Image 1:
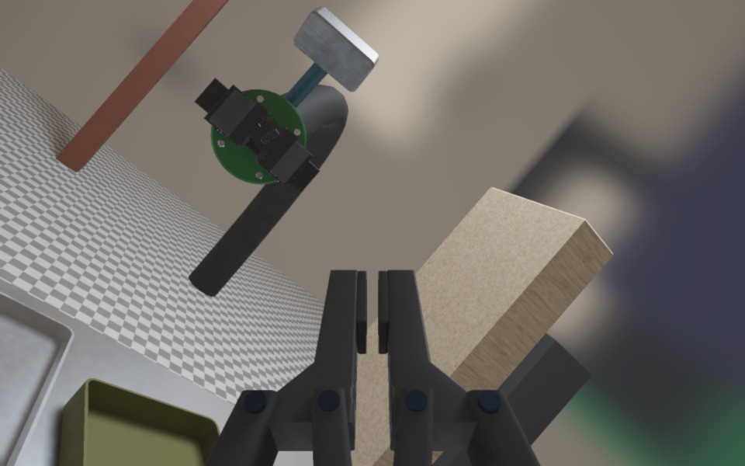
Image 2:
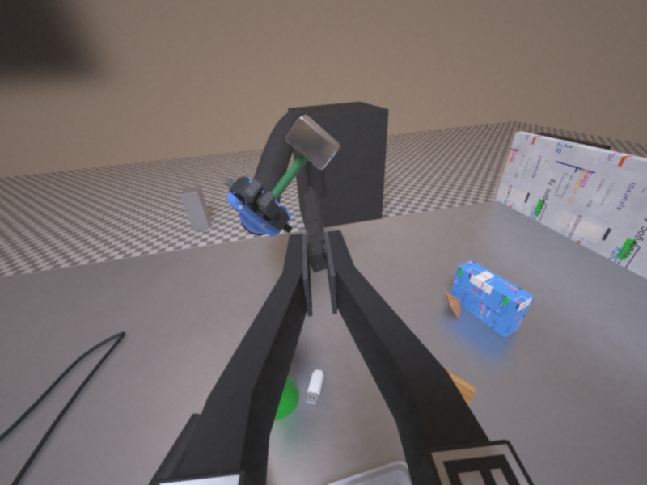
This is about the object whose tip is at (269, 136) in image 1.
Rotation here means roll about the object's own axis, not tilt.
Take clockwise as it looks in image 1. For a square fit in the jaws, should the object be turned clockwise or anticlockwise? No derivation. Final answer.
anticlockwise

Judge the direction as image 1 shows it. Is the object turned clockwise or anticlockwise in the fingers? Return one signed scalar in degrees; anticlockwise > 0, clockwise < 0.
-15.6
